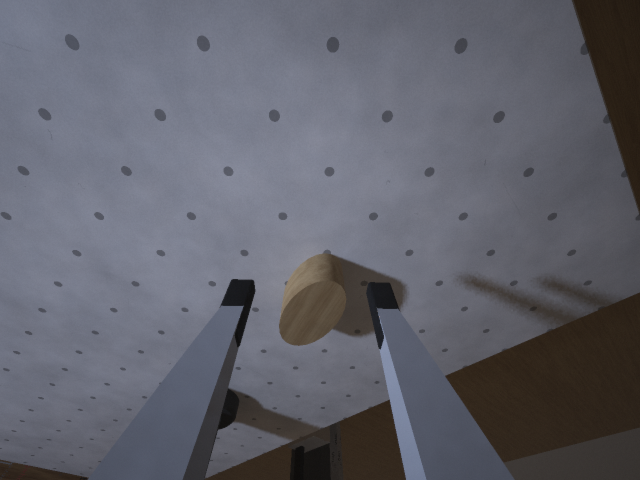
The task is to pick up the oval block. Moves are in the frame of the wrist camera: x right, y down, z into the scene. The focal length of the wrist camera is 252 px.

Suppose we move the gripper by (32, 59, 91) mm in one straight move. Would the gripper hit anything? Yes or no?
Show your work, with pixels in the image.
Path of the gripper's tip: (311, 286) to (355, 340)
Height above the table: 81 mm to 38 mm
Nothing is in the way.
Answer: No

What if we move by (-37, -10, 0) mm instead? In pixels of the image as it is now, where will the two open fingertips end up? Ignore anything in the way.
(169, 261) and (282, 263)

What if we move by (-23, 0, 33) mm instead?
(228, 274) and (314, 276)
